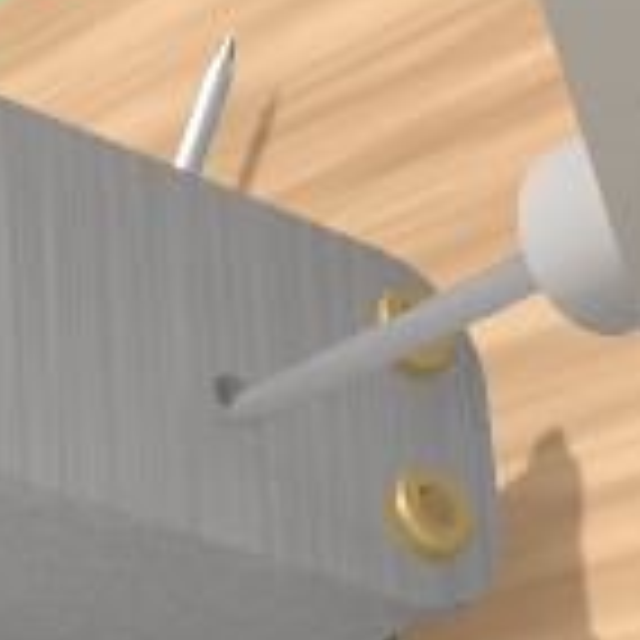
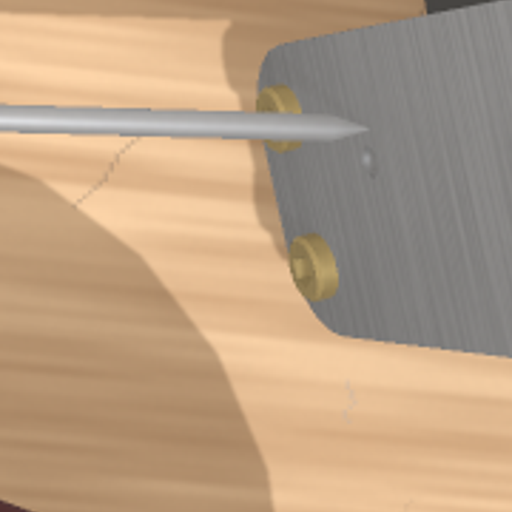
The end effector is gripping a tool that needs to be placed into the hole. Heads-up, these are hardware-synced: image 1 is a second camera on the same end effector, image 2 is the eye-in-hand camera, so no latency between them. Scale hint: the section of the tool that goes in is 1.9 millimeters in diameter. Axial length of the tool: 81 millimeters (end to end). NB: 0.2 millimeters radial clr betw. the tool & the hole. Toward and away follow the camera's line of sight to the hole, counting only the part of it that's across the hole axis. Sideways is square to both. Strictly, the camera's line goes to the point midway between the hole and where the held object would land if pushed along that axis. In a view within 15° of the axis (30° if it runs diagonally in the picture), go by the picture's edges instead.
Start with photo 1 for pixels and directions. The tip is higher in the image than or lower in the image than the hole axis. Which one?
Lower

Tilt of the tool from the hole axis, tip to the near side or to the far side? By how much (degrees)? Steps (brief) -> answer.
Tip at [219, 424]
30 mm back along its center line: [590, 242]
If it were straight, that would be at [581, 94]
The difference has a component of 71.1 px to the near side
At about 13.12 px/mm, that's 71.1 / 13.12 = 5.4 mm
Its tail end leans asin(5.4 / 30) = 10° that way, so its tip points to the far side
=> Far side, 10°

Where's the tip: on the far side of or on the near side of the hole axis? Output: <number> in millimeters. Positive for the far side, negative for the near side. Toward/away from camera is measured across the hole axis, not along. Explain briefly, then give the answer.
Photo 1: tip at [219, 424], hole at [233, 393]
Photo 2: tip at [367, 129], hole at [370, 161]
Let g be the gap along the axis, d the offset away from photo 1's camera, and s the offset downward in photo 1
s ≈ 0.7 mm
In photo 1 it looks -1.6 mm out along the axis: 0.74 g + 0.67 d = -1.6
In photo 2 it looks -2.3 mm across the axis (down is positive): 0.71 d - 0.7 s = -2.3
Solving: g = 0.1 mm, d = -2.5 mm
=> -2.5

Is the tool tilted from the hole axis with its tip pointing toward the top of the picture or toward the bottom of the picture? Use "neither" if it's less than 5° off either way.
Up
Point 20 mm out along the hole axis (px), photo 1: [462, 183]
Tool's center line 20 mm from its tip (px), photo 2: [90, 121]
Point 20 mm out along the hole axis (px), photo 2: [103, 225]
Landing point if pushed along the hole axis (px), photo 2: [370, 128]
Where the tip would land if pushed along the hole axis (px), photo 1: [217, 426]
